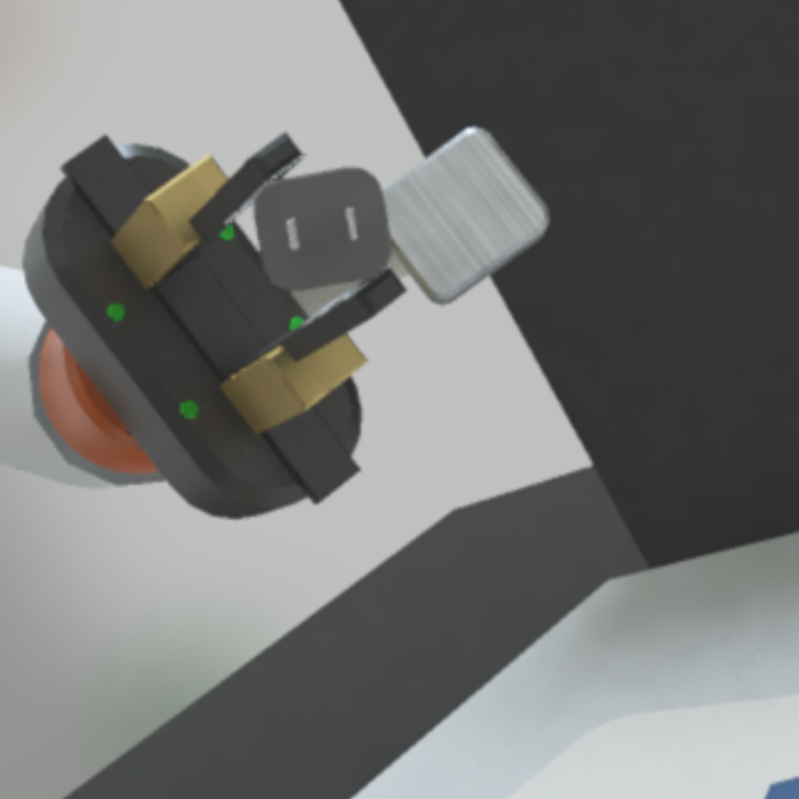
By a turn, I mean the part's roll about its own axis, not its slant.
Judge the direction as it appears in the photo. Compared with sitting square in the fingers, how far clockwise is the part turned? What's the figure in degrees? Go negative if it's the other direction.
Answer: 27

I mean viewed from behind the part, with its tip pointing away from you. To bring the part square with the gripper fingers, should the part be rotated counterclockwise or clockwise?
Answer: Clockwise

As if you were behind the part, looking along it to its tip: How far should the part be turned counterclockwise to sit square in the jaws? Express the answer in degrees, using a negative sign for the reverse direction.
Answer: -27
